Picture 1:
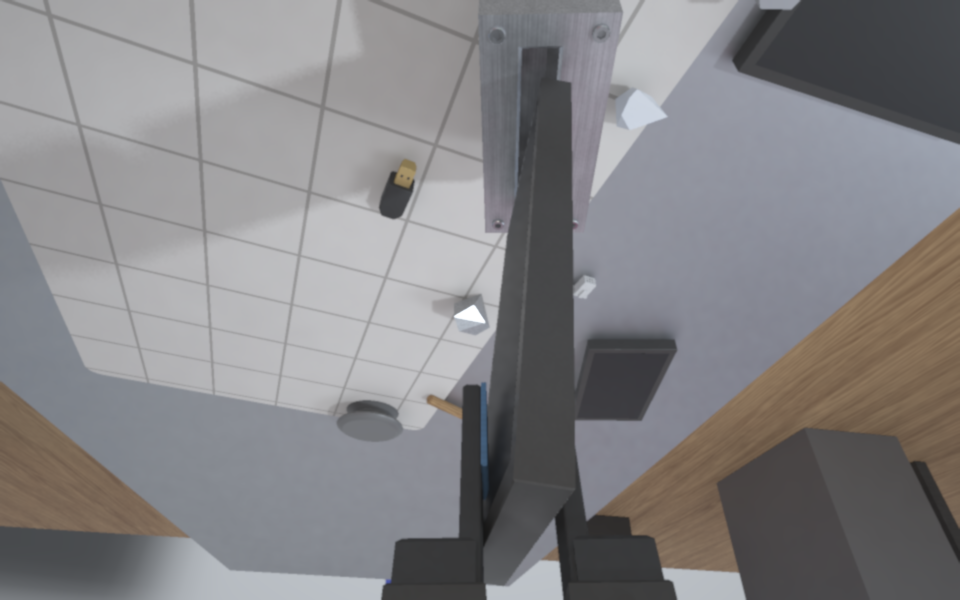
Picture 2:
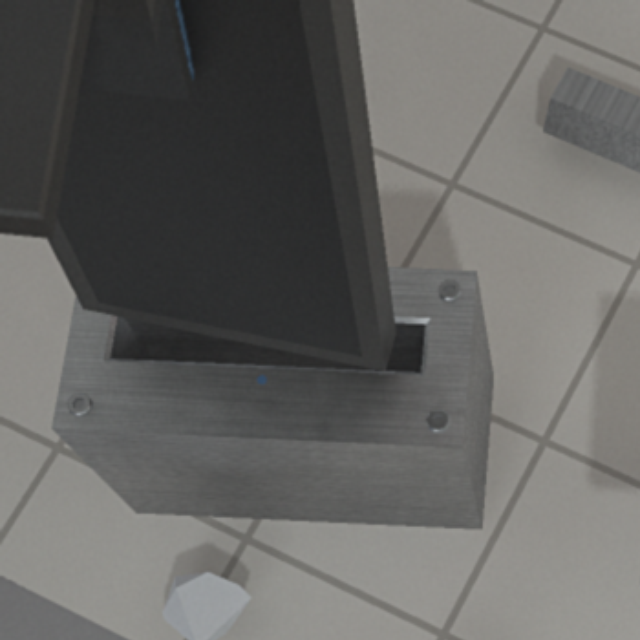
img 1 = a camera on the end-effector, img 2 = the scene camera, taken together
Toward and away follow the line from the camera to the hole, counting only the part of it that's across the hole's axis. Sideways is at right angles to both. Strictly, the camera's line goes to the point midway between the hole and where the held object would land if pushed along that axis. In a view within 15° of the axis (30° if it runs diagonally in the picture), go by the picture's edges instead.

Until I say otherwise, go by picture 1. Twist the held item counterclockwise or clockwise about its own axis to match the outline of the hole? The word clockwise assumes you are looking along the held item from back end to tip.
counterclockwise
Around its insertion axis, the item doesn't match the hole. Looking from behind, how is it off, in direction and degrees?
Clockwise by 9°
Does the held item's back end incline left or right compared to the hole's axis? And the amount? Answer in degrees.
left, 4°
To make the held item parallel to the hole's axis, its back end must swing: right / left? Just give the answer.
right
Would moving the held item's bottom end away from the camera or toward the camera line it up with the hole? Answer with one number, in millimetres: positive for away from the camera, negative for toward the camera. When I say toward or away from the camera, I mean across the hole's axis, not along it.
-4.1
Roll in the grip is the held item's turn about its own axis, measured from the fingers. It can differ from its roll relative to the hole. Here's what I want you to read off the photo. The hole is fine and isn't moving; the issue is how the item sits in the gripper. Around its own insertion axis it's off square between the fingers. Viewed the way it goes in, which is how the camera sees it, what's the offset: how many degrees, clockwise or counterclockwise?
9 degrees clockwise
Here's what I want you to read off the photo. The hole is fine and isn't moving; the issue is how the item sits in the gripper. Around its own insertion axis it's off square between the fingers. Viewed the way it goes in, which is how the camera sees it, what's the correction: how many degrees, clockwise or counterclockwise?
9 degrees counterclockwise
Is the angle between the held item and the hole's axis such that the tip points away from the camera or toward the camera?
away
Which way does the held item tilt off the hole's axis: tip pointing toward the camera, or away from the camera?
away
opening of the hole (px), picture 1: (534, 144)
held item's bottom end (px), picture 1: (534, 169)
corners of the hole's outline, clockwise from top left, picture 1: (521, 49), (560, 49), (544, 215), (516, 215)
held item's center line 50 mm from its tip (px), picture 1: (527, 270)
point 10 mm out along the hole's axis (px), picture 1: (536, 162)
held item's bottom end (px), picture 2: (240, 322)
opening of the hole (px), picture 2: (267, 339)
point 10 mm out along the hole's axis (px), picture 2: (258, 320)
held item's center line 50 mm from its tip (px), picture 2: (198, 191)
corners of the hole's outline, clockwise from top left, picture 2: (116, 308), (425, 322), (420, 371), (108, 356)
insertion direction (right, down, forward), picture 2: [0.00, 0.34, 0.94]
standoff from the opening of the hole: 8.5 mm
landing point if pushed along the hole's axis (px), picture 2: (248, 337)
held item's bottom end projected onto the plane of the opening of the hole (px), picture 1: (533, 154)
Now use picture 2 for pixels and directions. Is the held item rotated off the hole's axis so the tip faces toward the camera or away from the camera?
toward
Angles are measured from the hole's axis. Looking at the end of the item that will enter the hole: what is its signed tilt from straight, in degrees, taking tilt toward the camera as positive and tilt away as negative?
2°
